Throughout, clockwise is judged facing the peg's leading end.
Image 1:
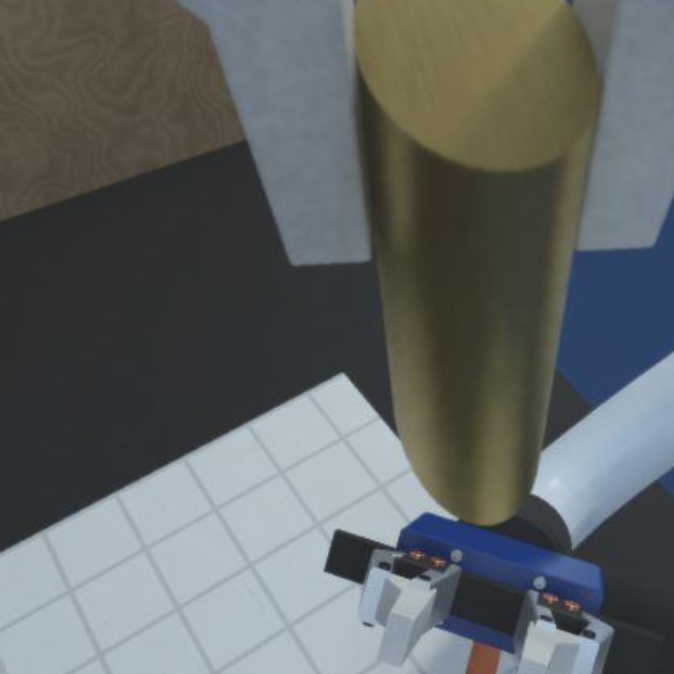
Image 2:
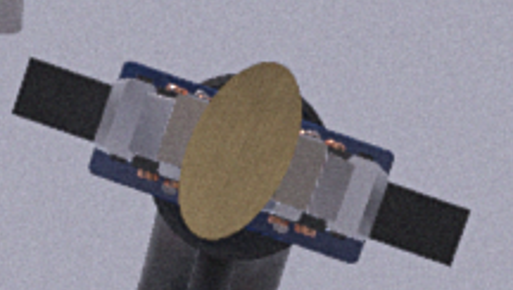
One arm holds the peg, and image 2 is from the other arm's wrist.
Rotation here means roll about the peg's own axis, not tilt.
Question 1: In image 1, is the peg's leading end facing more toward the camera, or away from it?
Away

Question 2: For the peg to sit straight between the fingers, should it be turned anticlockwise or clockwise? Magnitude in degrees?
7° anticlockwise

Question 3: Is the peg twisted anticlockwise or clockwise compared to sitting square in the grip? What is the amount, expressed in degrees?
7° clockwise
